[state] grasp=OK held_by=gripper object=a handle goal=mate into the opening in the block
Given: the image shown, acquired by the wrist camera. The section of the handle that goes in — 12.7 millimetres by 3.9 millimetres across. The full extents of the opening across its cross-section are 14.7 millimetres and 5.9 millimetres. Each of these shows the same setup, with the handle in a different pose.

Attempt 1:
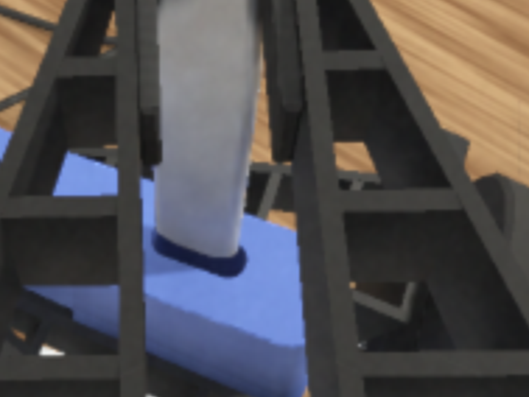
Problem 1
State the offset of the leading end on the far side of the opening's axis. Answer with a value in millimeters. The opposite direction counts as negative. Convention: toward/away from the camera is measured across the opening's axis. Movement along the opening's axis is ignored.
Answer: 1
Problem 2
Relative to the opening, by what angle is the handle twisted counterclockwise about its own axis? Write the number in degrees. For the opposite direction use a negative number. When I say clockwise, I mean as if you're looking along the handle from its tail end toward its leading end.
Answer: 0
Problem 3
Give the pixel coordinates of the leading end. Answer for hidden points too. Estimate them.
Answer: (196, 243)
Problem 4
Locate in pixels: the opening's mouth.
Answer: (198, 248)
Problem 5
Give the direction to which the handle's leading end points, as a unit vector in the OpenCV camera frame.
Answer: [0.07, 0.52, 0.85]

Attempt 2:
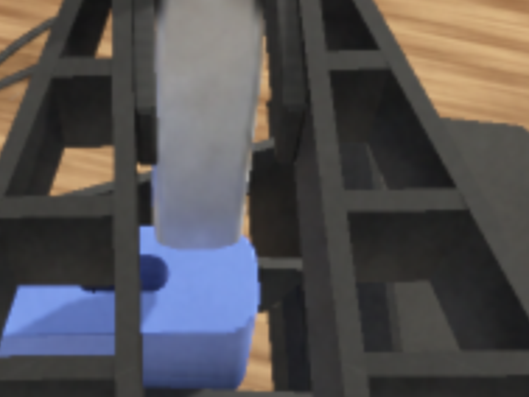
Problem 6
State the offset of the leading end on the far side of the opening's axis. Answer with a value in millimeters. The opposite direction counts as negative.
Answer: 1
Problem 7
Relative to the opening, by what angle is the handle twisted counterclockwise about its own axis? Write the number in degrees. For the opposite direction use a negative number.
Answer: 0
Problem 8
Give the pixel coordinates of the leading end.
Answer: (197, 242)
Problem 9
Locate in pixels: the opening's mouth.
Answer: (121, 273)
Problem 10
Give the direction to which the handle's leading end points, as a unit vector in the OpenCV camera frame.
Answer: [0.07, 0.52, 0.85]

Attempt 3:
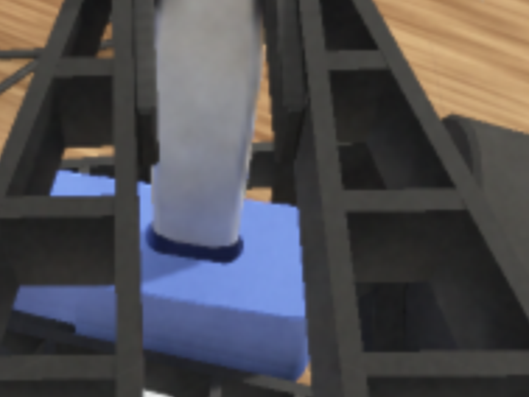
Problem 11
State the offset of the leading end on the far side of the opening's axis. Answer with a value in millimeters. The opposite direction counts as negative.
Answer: 0
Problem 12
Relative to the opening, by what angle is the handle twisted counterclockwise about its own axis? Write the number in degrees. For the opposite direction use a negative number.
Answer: 0
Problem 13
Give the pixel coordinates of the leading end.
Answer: (194, 236)
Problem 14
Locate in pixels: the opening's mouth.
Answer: (193, 239)
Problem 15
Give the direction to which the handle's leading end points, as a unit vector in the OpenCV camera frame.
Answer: [0.07, 0.51, 0.86]

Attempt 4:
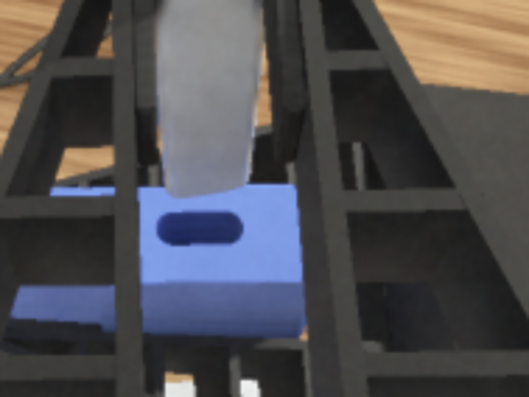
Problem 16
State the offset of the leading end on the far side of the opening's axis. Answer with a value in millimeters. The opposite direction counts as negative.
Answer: -2
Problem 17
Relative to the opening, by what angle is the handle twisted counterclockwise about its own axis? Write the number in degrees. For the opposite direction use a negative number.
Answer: 8
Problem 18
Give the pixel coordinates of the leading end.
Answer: (207, 187)
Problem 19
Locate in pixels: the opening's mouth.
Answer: (199, 228)
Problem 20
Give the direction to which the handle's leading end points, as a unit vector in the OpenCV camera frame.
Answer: [0.10, 0.43, 0.90]

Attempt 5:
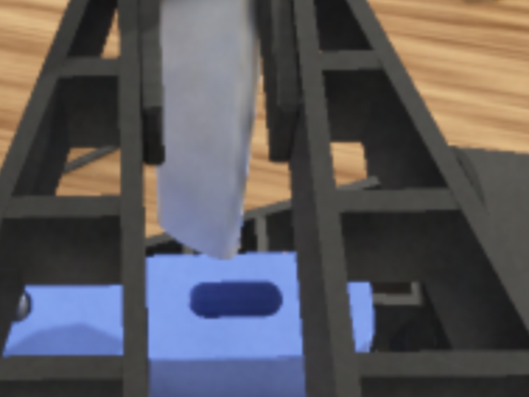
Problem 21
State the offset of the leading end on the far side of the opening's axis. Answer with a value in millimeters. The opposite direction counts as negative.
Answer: 3
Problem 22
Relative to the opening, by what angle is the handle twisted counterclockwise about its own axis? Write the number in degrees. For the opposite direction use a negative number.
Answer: -29
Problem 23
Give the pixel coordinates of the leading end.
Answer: (197, 242)
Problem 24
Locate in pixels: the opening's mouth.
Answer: (235, 299)
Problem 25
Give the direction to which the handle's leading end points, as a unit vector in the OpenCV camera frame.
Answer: [0.07, 0.52, 0.85]
